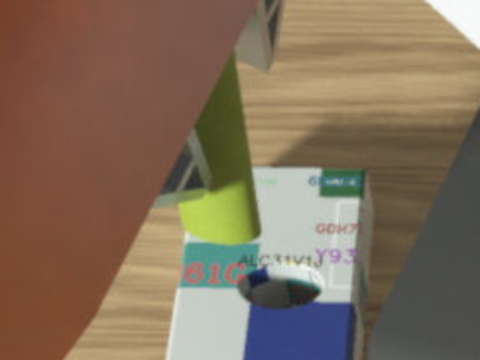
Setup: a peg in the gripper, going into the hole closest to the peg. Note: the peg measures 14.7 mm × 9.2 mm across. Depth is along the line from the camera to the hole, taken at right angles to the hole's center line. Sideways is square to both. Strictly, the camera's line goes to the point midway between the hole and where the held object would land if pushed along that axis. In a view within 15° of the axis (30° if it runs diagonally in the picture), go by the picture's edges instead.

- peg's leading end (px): [221, 226]
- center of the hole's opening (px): [281, 286]
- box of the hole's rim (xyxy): [239, 264, 323, 308]
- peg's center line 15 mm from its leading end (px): [208, 151]
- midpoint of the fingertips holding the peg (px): [215, 115]
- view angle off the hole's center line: 34°
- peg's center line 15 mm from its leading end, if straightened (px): [204, 173]
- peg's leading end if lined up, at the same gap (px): [266, 232]
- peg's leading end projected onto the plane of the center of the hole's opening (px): [239, 280]
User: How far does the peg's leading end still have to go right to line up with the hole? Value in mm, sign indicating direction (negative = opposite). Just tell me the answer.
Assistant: 6.8
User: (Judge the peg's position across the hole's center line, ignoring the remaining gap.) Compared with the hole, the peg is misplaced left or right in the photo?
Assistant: Left
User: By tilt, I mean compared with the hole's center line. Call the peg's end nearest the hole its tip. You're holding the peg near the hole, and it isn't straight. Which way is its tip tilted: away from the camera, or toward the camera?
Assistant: toward
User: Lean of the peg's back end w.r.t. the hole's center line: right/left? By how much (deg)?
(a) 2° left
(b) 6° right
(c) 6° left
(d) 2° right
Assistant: b
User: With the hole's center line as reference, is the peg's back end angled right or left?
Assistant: right
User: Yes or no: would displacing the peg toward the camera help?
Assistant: Yes
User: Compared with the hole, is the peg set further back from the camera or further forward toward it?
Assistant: Further back
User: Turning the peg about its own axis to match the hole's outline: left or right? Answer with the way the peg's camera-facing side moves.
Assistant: right
